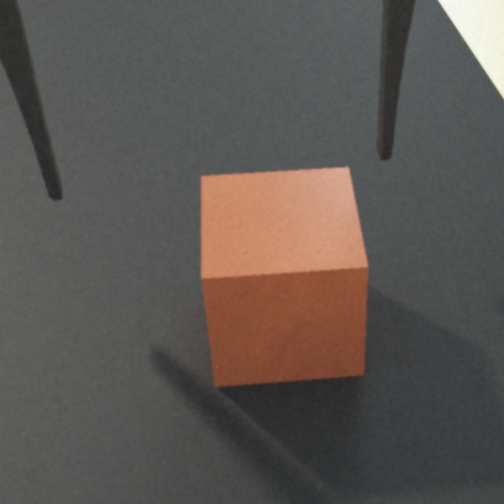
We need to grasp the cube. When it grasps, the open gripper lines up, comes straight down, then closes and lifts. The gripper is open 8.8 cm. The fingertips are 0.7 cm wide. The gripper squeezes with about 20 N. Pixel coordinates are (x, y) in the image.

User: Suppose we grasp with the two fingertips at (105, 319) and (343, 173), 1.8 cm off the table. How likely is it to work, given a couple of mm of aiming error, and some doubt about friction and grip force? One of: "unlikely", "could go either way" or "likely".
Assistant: unlikely
